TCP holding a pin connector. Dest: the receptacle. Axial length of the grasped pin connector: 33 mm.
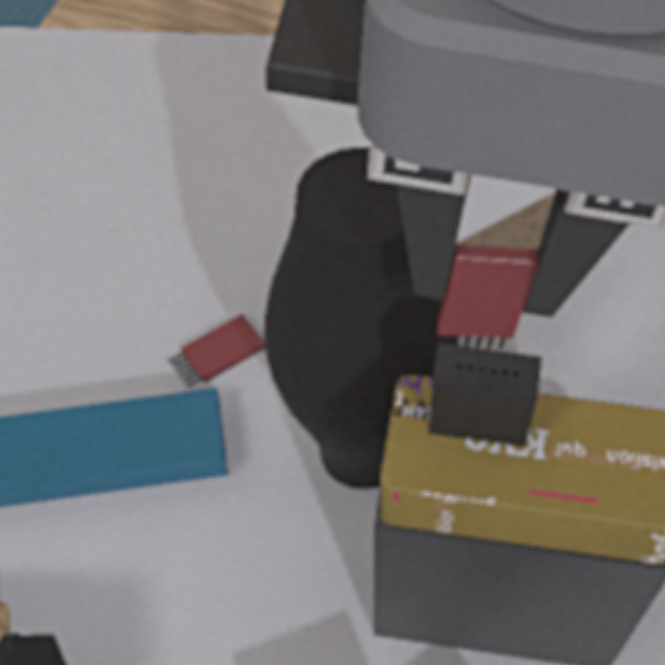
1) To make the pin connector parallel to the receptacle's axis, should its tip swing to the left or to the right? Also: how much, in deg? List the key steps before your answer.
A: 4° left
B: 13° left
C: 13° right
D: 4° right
Tip at (471, 346)
30 mm back along its center line: (494, 262)
If it were straight, that would be at (483, 260)
The difference has a component of 10.7 px to the right
At about 5.1 px/mm, that's 10.7 / 5.1 = 2.1 mm
Its upper end leans asin(2.1 / 30) = 4° that way, so its tip points to the left
So: D

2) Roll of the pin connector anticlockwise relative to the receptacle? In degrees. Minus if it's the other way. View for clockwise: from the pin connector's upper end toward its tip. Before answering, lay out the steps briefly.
Across its tip, its midline runs from (441, 344) to (502, 347)
Matched to the receptacle, that would run from (441, 340) to (501, 351)
So it's rolled about 8° anticlockwise
So: 8

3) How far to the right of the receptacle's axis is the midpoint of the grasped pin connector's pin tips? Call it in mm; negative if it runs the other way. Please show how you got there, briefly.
Tip at (471, 346), receptacle at (487, 369)
Gap along the axis ≈ 5.8 mm
Pushed straight in, it lands at (469, 360)
Its miss has a component of 19.2 px to the left
Scale that way ≈ 4.45 px/mm
Offset = 19.2 / 4.45 = 4.3 mm
So: -4.3

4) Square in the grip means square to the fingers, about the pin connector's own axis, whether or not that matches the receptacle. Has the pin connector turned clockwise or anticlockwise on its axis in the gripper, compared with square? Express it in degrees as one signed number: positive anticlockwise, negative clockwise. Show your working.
Across its tip, its midline runs from (441, 344) to (502, 347)
Square in the fingers, that would run from (441, 340) to (501, 351)
So it's rolled about 8° anticlockwise
So: 8

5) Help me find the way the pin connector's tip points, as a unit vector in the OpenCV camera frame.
[-0.07, 0.45, 0.89]
